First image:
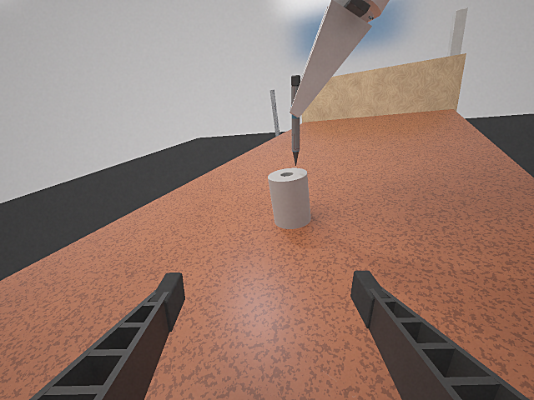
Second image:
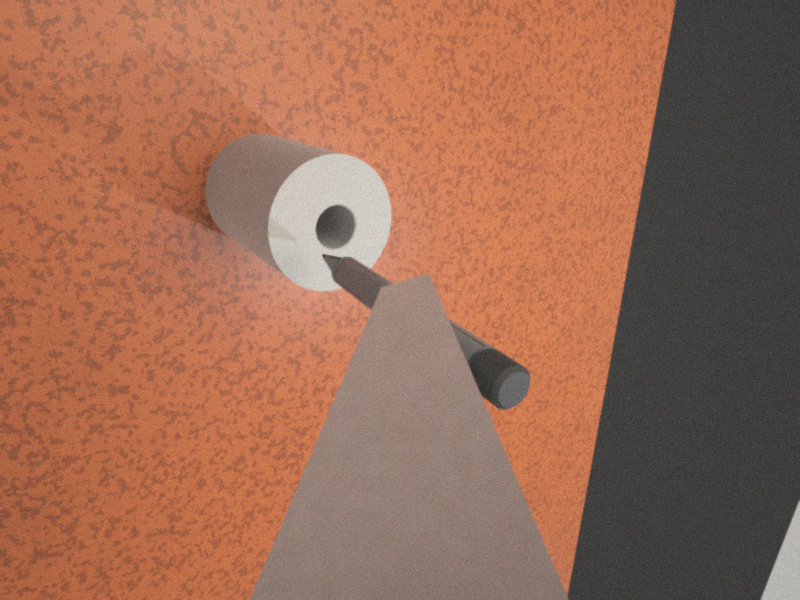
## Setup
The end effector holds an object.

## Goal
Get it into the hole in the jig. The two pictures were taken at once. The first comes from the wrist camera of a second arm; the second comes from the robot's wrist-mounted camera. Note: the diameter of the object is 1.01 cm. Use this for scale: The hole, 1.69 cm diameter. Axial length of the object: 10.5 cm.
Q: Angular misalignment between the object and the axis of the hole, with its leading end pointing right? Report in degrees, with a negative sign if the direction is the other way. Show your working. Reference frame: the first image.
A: Leading end at (295, 165)
50 mm back along its center line: (295, 126)
If it were straight, that would be at (291, 126)
The difference has a component of 3.8 px right
At about 0.83 px/mm, that's 3.8 / 0.83 = 4.6 mm
Its back end leans asin(4.6 / 50) = 5° that way, so its leading end points left
So: -5
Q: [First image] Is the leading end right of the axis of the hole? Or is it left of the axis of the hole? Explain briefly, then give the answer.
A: Leading end at (295, 165), hole at (286, 174)
Gap along the axis ≈ 9.8 mm
Pushed straight in, it lands at (296, 172)
Its miss has a component of 9.6 px right
Scale that way ≈ 0.76 px/mm
Offset = 9.6 / 0.76 = 12.6 mm
So: right
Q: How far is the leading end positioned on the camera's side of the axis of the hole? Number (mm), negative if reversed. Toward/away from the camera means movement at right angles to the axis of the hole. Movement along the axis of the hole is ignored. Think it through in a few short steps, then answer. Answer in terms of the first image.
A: The first image: leading end at (295, 165), hole at (286, 174)
The second image: leading end at (323, 255), hole at (336, 227)
Let g be the gap along the axis, d the offset away from the first image's camera, and s the offset to the right in the first image
s ≈ 12.7 mm
In the first image it looks 9.5 mm out along the axis: 0.95 g + 0.32 d - 0.01 s = 9.5
In the second image it looks 11.0 mm across the axis (down is positive): 0.57 d + 0.82 s = 11.0
Solving: g = 9.8 mm, d = 1.0 mm
So: -1.0
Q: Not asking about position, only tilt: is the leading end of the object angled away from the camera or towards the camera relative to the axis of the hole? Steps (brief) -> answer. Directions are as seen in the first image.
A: If it were straight, the object would be seen about 73° from end-on
It's seen about 69° from end-on
Its back end leans 73 - 69 = 4° towards the camera, so its leading end points away from the camera
So: away
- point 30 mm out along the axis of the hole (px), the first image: (284, 151)
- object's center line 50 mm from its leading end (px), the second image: (387, 300)
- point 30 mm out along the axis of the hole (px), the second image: (380, 248)
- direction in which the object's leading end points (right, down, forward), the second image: [-0.48, -0.32, 0.81]
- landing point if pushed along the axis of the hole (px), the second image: (310, 248)
